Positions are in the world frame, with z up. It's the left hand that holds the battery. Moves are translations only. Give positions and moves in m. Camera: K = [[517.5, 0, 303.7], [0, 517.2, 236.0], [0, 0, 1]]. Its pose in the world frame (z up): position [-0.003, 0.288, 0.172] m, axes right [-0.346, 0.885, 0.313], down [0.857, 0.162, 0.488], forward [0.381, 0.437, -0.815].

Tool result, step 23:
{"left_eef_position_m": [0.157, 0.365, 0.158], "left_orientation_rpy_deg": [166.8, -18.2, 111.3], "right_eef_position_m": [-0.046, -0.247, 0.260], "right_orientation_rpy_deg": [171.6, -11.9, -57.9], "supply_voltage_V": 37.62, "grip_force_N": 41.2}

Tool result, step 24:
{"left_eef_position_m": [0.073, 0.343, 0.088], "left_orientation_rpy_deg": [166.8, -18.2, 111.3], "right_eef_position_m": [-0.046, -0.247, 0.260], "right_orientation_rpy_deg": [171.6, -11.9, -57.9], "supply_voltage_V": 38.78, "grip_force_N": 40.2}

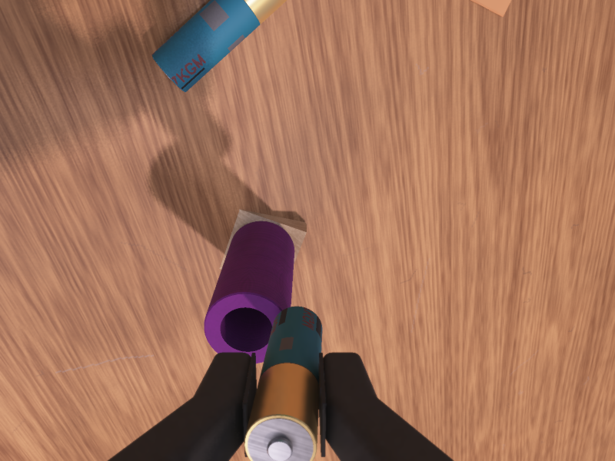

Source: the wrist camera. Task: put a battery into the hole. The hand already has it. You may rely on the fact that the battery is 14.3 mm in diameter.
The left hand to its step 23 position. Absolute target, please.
[0.157, 0.365, 0.158]
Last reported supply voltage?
38.78 V
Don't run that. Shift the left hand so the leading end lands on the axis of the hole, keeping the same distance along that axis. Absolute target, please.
[0.081, 0.331, 0.083]
